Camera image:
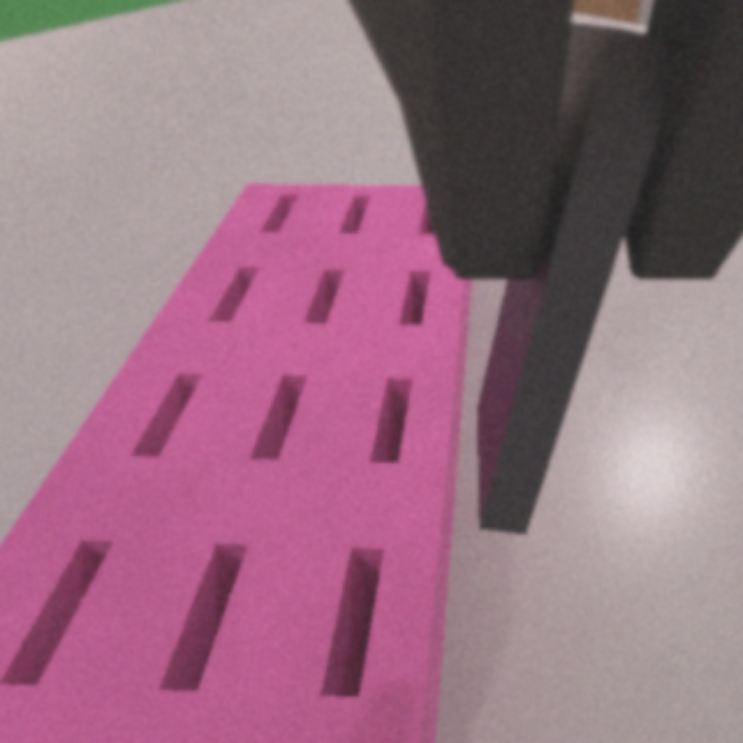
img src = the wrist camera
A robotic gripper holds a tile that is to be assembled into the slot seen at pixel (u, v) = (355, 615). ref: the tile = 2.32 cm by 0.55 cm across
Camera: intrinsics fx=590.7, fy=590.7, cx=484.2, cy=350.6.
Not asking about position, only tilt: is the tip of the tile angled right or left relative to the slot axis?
left
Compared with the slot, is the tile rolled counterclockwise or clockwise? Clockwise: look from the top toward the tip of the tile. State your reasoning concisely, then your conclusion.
Across its tip, its midline runs from (477,462) to (518,467)
Matched to the slot, that would run from (477,461) to (518,468)
So it's rolled about 2° counterclockwise
=> counterclockwise
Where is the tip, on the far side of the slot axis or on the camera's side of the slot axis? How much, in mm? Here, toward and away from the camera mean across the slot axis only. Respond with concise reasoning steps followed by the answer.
Tip at (497,465), slot at (355,615)
Gap along the axis ≈ 33.3 mm
Pushed straight in, it lands at (495,583)
Its miss has a component of 0.8 px away from the camera
Scale that way ≈ 5.92 px/mm
Offset = 0.8 / 5.92 = 0.1 mm
=> far side, 0.1 mm
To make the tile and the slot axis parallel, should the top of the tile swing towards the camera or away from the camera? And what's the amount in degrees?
towards, 11°
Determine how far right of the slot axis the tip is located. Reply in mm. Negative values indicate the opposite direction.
+23.3
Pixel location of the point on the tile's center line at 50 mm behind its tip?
(614,37)
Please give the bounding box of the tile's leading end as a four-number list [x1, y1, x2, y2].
[476, 409, 525, 536]
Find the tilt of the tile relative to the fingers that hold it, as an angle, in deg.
32°
